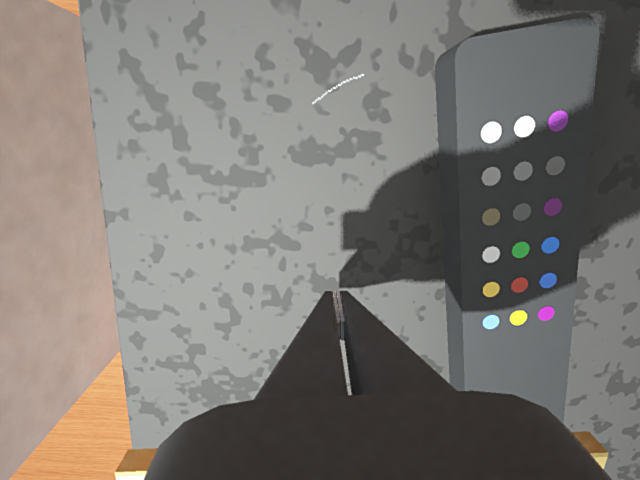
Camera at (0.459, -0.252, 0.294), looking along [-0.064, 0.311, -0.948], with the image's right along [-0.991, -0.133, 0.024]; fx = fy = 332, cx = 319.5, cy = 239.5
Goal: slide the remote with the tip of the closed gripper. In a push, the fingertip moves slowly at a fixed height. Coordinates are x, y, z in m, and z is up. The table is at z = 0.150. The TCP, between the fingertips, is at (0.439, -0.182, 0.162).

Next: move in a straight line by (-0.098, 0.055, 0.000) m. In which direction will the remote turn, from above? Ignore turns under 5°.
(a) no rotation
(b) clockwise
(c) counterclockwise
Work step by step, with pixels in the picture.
The push goes from (335, 298) to (506, 413).
In the picture, it goes mostly right.
The center of mass is at (506, 267).
The push's line passes below the center of mass.
Pushing right, below the center of mass, turns it counterclockwise.
Answer: c

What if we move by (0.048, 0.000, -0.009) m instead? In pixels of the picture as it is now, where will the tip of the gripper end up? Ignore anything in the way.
(233, 277)
